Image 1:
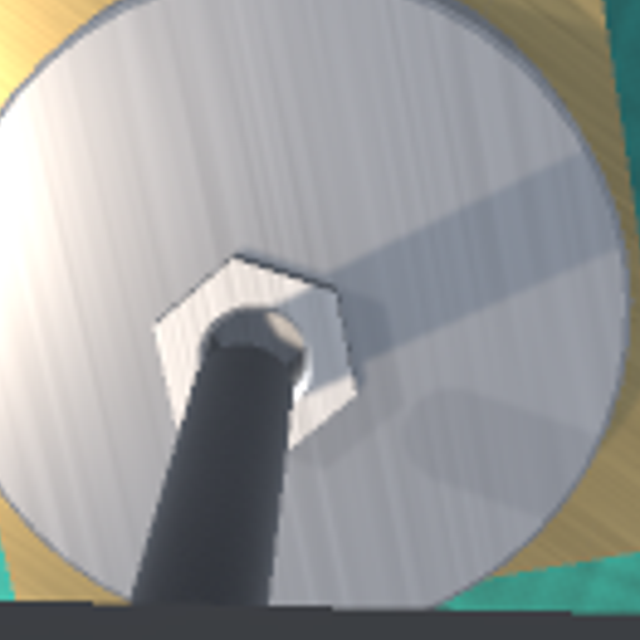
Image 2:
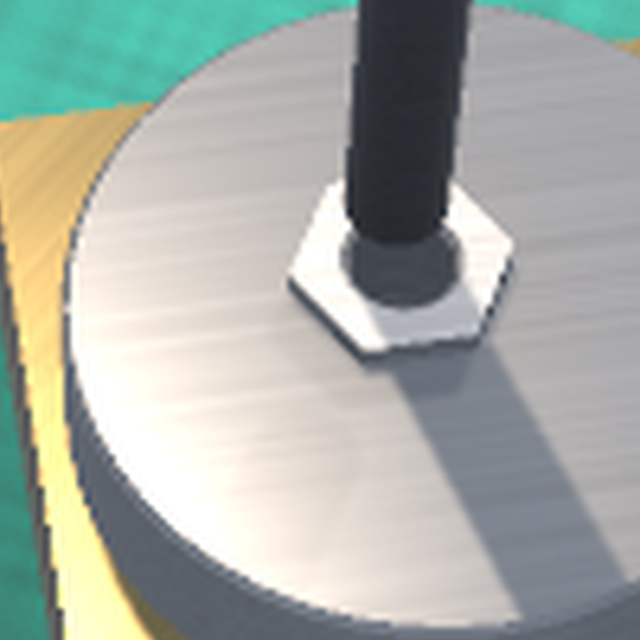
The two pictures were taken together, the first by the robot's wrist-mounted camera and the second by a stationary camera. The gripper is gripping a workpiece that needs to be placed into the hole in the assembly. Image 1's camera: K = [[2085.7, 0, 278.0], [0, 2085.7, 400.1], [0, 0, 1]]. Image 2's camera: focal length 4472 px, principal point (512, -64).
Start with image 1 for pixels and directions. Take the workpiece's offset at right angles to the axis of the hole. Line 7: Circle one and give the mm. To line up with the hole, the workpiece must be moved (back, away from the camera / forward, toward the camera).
Forward, toward the camera, 1.1 mm
